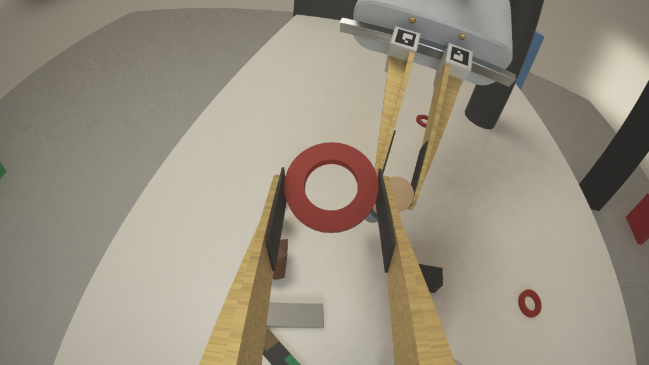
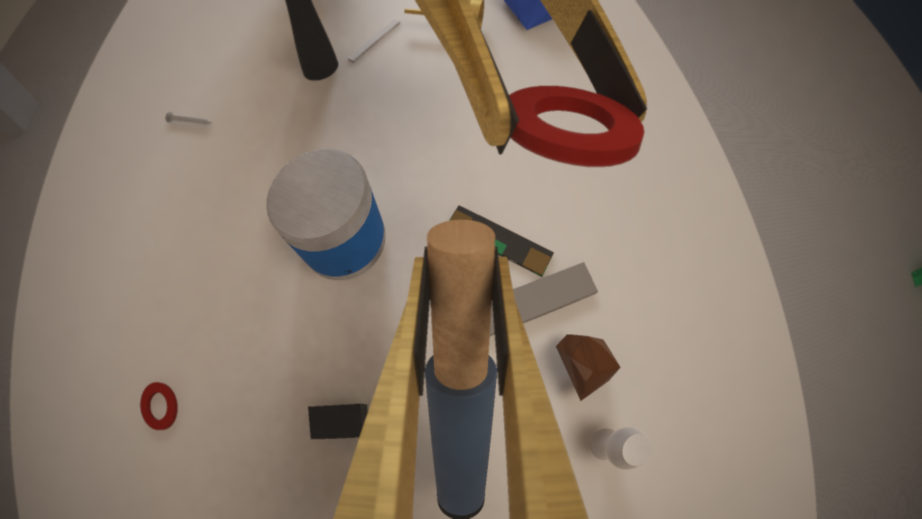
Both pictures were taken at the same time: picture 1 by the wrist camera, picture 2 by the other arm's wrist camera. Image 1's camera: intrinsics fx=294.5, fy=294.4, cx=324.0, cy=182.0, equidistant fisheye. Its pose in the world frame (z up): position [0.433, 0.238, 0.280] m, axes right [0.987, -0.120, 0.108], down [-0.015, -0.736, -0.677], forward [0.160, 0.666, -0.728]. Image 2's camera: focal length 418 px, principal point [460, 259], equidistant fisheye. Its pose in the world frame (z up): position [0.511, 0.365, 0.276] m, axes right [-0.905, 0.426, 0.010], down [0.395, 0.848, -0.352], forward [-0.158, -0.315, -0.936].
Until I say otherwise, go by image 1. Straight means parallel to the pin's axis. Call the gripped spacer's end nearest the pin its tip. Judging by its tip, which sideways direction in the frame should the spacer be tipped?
Right
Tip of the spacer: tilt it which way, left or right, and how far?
3.0° to the right
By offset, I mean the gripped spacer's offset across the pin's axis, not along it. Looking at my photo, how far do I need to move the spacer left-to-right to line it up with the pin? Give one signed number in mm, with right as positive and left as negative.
+30.8 mm
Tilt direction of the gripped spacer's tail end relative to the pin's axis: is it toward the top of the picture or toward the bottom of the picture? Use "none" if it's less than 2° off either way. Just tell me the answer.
up
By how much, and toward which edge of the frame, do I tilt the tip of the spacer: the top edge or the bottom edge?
12.5° toward the top edge
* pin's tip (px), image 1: [396, 194]
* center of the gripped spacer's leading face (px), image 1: [331, 188]
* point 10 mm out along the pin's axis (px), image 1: [399, 191]
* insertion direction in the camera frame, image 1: [0.09, 0.15, 0.99]
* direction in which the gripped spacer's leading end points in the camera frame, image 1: [0.04, 0.36, 0.93]
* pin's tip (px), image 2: [461, 235]
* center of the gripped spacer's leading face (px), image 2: [571, 128]
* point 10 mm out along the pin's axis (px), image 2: [461, 201]
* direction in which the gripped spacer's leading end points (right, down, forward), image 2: [-0.02, 0.69, 0.72]
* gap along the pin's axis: 27.1 mm
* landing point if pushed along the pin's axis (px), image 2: [561, 219]
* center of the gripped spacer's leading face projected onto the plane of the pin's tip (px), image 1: [334, 194]
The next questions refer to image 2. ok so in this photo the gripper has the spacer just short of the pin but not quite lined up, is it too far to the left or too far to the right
too far to the right
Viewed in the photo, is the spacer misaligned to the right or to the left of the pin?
Right
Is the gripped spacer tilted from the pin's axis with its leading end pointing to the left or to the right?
left
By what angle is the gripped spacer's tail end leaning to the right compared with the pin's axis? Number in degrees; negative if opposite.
3.0
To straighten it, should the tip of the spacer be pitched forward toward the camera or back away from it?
The tip should be pitched forward toward the camera.
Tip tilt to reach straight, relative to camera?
12.6° toward the camera.
